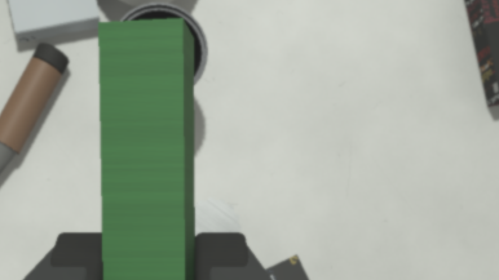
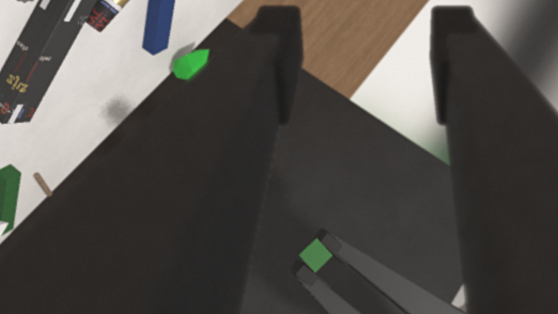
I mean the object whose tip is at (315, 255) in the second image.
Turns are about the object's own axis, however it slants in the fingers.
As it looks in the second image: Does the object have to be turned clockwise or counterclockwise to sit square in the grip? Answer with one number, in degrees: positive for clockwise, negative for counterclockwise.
-8
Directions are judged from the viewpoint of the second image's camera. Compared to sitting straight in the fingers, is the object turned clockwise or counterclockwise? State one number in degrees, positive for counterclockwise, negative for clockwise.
-8
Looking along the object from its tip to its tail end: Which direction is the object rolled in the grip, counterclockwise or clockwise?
Clockwise
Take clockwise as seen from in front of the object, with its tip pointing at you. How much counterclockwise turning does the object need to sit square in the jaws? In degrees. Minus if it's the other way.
8
